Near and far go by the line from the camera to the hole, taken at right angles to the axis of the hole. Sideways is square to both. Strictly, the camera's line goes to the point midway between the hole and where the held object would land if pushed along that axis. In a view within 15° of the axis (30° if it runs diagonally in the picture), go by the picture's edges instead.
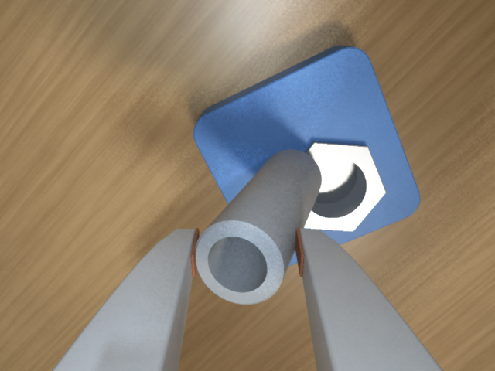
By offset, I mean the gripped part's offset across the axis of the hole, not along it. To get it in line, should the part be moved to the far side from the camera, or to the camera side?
To the far side from the camera, 15.7 mm.
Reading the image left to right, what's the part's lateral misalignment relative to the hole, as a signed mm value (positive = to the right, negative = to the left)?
-17.4 mm
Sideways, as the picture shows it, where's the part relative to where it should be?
Too far left
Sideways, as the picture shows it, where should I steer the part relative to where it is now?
Further right
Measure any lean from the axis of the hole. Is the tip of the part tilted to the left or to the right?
The tip is tilted to the right.
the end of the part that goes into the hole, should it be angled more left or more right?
left
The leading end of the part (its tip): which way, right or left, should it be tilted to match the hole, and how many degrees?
Left, 15°
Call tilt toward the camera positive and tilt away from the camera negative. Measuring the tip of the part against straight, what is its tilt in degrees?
-7°
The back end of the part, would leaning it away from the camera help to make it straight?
Yes
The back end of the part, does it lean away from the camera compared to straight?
No
